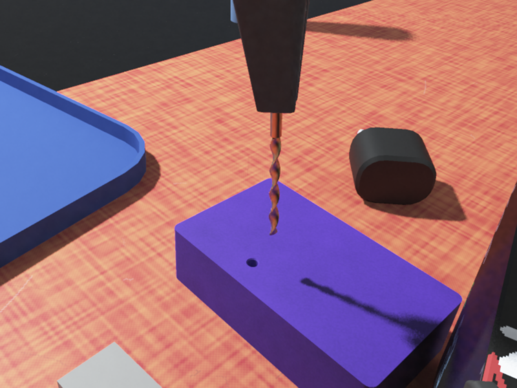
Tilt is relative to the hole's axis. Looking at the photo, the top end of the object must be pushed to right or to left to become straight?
right
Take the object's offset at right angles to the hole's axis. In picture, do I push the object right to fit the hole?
No
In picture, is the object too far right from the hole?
Yes
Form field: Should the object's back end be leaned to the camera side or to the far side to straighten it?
The back end should be leaned 2° to the camera side.
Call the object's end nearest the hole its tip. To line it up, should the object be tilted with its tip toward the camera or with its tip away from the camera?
Tilt it 2° with its tip away from the camera.
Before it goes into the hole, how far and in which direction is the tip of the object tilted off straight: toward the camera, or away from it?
2° toward the camera
